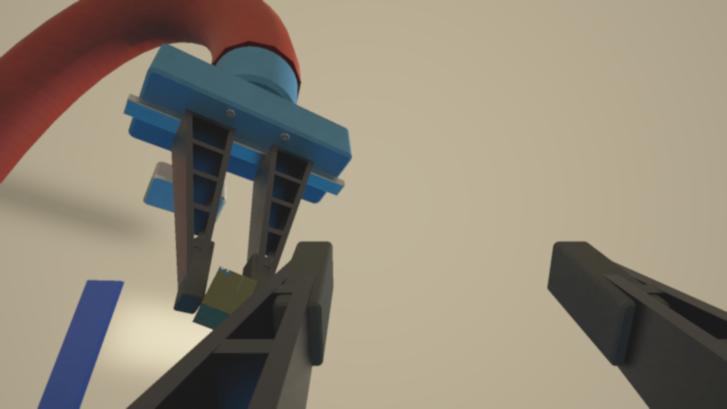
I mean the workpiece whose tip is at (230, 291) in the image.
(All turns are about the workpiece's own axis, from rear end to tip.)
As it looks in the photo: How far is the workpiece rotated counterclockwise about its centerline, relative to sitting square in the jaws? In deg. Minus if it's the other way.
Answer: -10.7

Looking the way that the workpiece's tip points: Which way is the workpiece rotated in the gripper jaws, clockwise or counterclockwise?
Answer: counterclockwise

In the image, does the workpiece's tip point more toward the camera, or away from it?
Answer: toward
